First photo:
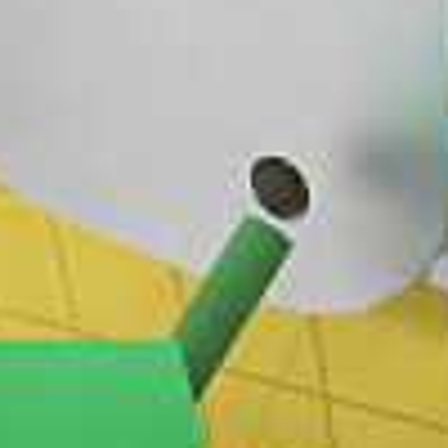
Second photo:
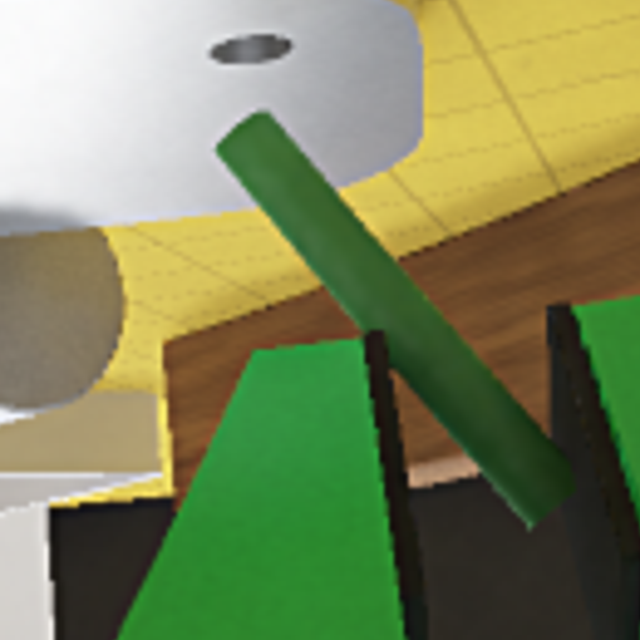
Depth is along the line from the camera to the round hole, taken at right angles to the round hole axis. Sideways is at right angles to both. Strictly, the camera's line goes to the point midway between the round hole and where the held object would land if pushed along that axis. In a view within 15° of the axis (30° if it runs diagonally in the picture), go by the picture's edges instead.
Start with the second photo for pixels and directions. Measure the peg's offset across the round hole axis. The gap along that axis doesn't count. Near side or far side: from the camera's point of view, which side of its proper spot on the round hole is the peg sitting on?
Near side
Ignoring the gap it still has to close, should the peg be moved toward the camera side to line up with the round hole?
No
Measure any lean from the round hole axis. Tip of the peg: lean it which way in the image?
Right
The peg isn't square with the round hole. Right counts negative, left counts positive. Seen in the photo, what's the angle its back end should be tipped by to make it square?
32°
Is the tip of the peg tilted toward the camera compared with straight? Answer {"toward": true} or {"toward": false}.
{"toward": false}
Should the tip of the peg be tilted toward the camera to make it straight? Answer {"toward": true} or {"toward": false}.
{"toward": true}
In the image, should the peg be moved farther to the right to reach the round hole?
Yes
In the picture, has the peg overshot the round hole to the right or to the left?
It has overshot to the left.
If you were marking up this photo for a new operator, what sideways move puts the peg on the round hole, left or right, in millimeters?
Right, 1.1 mm
